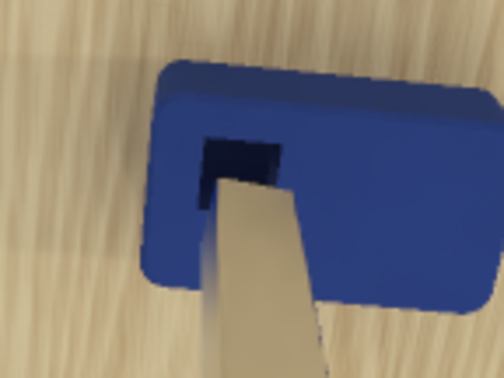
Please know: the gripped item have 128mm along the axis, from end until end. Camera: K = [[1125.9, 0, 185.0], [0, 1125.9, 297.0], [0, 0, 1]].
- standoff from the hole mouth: 28 mm
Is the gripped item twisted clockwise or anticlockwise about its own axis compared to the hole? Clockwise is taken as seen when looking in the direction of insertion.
clockwise
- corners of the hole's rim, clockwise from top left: (204, 137), (282, 144), (272, 216), (196, 209)
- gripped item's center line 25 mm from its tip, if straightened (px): (252, 280)
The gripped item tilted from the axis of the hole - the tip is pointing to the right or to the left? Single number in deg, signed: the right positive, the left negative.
-0.1
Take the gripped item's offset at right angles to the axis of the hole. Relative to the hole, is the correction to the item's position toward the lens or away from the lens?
Away from the lens
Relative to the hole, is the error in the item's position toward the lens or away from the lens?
Toward the lens
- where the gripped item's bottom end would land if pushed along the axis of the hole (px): (242, 168)
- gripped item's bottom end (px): (247, 221)
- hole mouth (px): (239, 177)
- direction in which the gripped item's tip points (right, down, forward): [0.01, -0.45, 0.89]
